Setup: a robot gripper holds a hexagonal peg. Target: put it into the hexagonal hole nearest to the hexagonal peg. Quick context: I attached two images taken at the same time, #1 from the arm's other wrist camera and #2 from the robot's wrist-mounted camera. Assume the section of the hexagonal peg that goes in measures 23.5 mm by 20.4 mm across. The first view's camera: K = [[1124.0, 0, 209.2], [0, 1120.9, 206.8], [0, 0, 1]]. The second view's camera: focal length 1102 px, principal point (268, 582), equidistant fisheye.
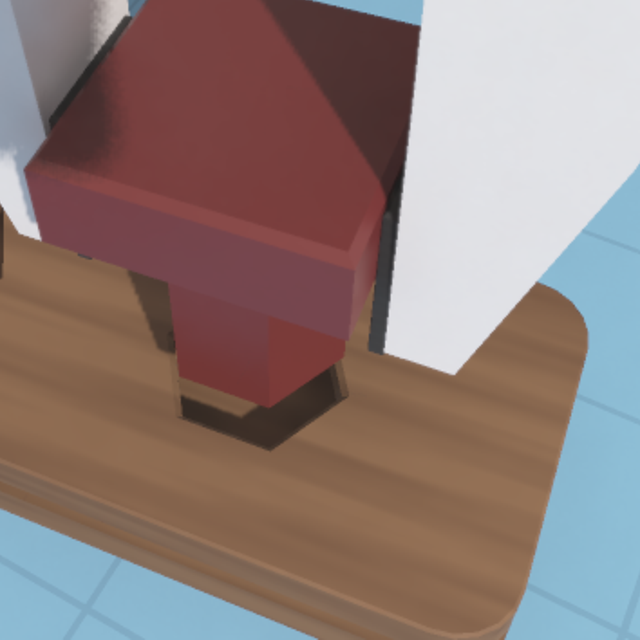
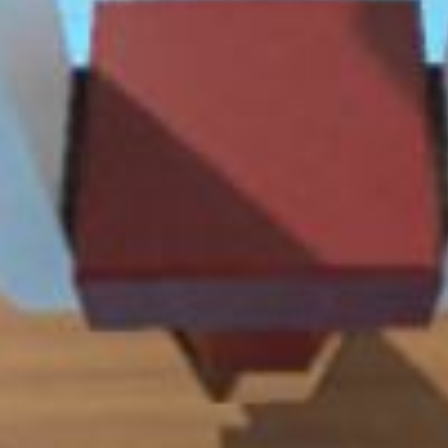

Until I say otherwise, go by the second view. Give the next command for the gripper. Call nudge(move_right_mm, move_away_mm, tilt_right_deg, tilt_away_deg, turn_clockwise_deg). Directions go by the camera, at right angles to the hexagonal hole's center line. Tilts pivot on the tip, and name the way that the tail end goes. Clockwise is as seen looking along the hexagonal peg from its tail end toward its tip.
nudge(0.1, -0.1, 0, 0, 0)
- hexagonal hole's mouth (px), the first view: (255, 364)
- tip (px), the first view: (255, 327)
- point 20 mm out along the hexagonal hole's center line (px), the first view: (253, 271)
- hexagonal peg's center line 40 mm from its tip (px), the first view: (250, 96)
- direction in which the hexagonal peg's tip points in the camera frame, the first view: [0.04, 0.65, 0.76]
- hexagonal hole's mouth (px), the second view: (260, 327)
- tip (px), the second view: (259, 299)
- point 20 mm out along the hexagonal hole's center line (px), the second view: (259, 259)
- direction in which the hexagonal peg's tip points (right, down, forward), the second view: [-0.01, 0.18, 0.98]
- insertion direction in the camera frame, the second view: [0.00, 0.18, 0.98]
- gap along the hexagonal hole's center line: 8.7 mm
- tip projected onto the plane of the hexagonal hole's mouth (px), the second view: (259, 326)
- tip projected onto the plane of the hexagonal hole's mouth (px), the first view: (256, 364)
